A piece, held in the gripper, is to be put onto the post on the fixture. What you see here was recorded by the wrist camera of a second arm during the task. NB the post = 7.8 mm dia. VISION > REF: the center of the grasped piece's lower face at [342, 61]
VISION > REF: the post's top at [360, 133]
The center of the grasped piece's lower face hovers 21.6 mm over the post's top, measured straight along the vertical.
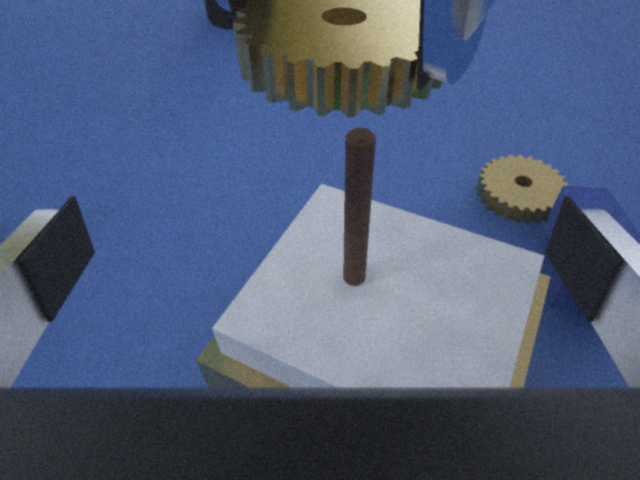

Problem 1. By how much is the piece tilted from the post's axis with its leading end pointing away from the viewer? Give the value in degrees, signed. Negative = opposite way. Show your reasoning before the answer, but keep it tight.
If it were straight, the piece would be seen about 62° from end-on
It's seen about 64° from end-on
Its rear end leans 64 - 62 = 2° away from the viewer, so its leading end points toward the viewer
Final answer: -2

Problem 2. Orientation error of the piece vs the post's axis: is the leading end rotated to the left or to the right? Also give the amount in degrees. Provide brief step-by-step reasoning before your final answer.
Leading end at [342, 61]
10 mm back along its center line: [344, 12]
If it were straight, that would be at [343, 13]
The difference has a component of 1.1 px to the right
At about 5.07 px/mm, that's 1.1 / 5.07 = 0.2 mm
Its rear end leans asin(0.2 / 10) = 1° that way, so its leading end points to the left
Final answer: Left, 1 degree

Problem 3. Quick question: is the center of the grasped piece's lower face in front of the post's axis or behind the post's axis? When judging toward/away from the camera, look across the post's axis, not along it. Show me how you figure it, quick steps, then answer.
Leading end at [342, 61], post at [360, 133]
Gap along the axis ≈ 21.6 mm
Pushed straight on, it lands at [341, 144]
Its miss has a component of 10.9 px toward the viewer
Scale that way ≈ 2.43 px/mm
Offset = 10.9 / 2.43 = 4.5 mm
Final answer: In front

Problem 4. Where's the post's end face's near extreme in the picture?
[360, 140]

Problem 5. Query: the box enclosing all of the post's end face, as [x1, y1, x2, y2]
[350, 127, 371, 140]

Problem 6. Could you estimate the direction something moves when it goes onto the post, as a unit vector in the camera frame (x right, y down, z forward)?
[0.03, 0.67, 0.74]

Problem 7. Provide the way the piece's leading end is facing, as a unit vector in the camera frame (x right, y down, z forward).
[0.00, 0.69, 0.72]
